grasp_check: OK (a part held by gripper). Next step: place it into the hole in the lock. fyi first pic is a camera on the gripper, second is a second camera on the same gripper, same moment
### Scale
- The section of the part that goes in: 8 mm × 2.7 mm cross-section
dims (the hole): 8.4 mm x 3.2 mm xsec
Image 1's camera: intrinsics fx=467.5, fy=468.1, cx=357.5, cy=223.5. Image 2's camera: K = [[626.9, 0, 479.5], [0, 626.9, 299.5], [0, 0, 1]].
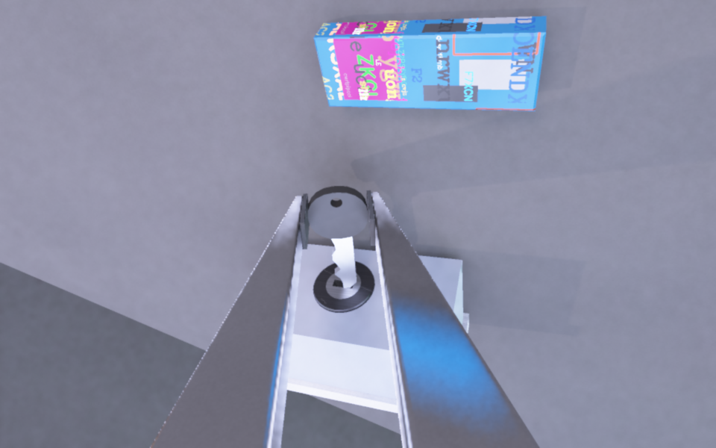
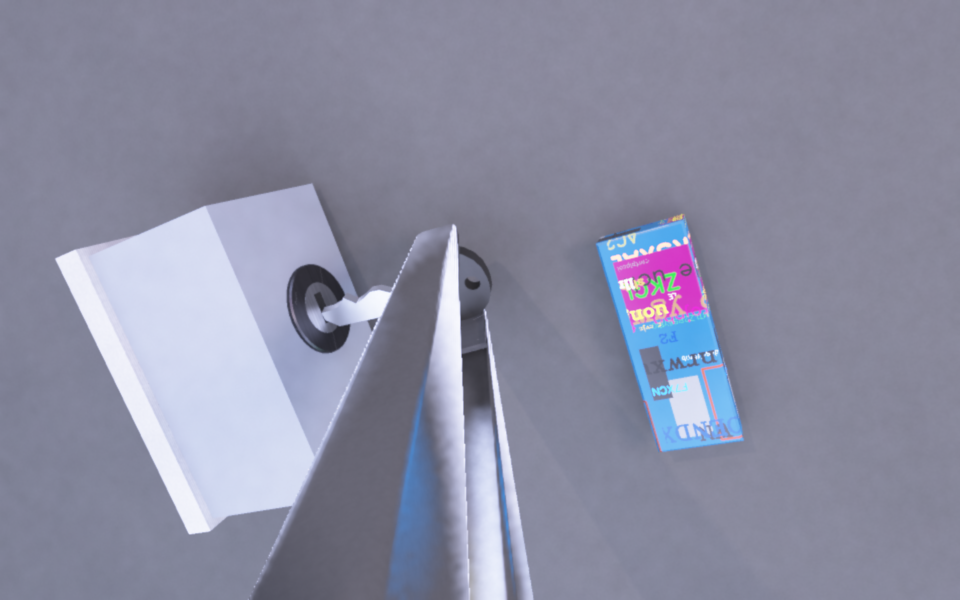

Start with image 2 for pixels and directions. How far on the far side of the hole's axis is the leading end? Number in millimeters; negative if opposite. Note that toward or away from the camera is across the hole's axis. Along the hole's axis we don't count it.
-0.3

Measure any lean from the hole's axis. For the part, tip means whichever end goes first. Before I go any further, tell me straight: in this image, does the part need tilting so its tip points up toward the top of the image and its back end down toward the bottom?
No

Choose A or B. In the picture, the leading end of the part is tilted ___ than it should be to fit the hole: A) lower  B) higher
B

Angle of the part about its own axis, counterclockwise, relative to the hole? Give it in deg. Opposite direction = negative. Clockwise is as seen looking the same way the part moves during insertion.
19

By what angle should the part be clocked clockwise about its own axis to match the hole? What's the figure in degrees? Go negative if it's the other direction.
19

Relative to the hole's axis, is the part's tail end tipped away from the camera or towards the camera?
away

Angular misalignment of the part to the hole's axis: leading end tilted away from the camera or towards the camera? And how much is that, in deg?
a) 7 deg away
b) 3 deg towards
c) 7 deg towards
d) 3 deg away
c

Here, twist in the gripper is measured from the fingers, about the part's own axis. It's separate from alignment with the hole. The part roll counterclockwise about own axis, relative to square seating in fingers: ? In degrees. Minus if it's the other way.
0
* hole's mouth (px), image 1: (343, 284)
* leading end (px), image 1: (346, 285)
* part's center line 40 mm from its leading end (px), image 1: (337, 205)
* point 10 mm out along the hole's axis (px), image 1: (338, 268)
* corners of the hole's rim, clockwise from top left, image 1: (334, 279), (354, 282), (352, 288), (332, 286)
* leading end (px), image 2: (325, 313)
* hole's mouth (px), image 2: (322, 307)
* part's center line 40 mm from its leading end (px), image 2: (463, 281)
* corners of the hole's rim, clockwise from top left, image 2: (313, 294), (320, 291), (331, 320), (325, 323)
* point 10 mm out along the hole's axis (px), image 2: (352, 298)
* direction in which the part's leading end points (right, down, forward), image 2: [-0.94, 0.21, 0.27]
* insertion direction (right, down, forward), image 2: [-0.89, 0.25, 0.39]
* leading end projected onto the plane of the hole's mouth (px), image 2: (324, 313)
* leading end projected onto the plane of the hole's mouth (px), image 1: (346, 285)

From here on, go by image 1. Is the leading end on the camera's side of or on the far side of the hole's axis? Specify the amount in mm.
camera's side, 1.3 mm

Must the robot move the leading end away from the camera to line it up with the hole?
yes
